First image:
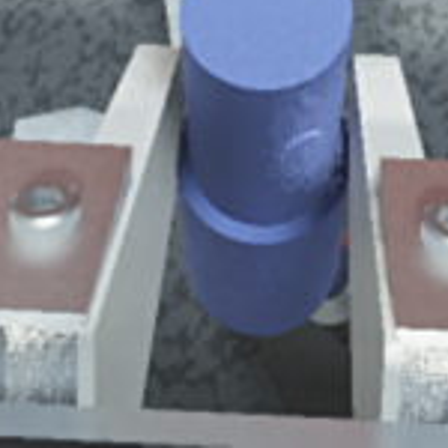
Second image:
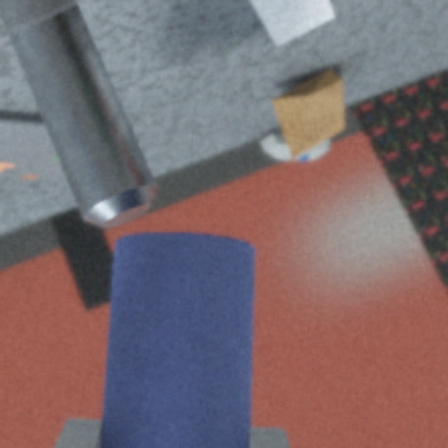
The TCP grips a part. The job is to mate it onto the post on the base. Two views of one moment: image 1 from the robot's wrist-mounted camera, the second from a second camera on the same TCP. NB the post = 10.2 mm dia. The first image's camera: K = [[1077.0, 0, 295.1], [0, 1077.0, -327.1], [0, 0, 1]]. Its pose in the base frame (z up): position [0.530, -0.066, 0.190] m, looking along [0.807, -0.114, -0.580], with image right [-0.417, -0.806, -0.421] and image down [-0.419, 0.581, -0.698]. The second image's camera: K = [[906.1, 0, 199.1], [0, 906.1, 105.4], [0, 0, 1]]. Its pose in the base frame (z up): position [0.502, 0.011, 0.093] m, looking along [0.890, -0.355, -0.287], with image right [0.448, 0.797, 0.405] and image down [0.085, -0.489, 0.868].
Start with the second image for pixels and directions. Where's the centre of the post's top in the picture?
(126, 216)
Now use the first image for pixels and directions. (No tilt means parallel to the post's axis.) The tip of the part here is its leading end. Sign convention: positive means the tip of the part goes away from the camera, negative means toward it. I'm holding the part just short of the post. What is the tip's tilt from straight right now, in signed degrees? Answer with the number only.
20.6
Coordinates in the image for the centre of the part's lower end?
(262, 250)
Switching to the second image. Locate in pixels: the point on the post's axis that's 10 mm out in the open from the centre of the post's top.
(157, 290)
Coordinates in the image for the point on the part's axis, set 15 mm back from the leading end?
(179, 369)
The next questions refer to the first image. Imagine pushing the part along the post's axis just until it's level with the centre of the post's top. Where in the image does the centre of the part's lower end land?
(285, 271)
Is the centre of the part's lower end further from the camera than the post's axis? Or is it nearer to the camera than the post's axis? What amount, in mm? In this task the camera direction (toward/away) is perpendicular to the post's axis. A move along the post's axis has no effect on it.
4.4 mm further
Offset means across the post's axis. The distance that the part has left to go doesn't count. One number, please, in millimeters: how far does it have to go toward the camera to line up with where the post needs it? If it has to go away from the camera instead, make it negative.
+4.4 mm
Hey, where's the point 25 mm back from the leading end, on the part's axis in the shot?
(263, 148)
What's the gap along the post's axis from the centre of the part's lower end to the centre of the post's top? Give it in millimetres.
6.2 mm
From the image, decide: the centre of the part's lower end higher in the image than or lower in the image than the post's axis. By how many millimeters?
3.2 mm lower
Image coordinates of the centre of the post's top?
(327, 269)
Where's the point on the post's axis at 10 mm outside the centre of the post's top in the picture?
(290, 235)
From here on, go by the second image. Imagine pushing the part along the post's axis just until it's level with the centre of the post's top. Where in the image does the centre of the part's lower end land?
(165, 200)
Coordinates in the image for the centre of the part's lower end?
(185, 244)
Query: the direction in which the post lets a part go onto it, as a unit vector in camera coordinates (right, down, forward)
[-0.40, -0.87, 0.29]
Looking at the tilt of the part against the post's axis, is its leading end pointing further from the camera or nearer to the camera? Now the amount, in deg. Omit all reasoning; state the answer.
1.1° further
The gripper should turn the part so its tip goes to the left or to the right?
So the tip goes to the left.
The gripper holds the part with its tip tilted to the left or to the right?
The tip is tilted to the right.
